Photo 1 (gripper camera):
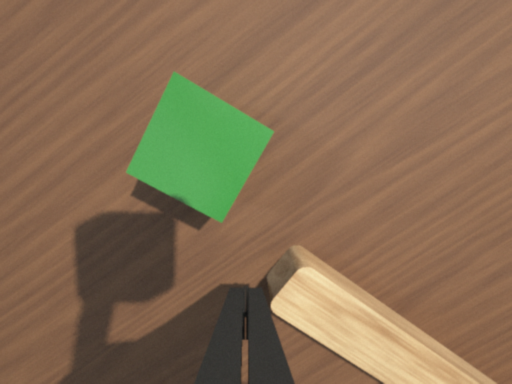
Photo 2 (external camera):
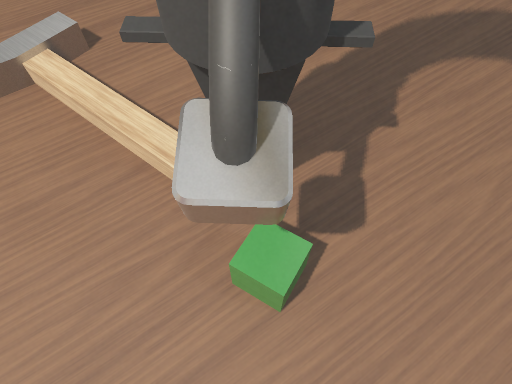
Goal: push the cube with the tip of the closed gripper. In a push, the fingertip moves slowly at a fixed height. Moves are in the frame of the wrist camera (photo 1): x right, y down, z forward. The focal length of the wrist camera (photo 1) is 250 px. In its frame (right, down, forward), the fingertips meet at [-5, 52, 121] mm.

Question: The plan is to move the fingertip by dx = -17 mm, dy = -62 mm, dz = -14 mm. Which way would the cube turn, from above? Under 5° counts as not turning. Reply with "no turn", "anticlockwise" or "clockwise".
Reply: no turn

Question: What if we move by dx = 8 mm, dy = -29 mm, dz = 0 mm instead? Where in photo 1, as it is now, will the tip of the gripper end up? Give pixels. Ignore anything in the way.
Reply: [261, 239]

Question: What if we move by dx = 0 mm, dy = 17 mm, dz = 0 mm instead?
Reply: [245, 333]
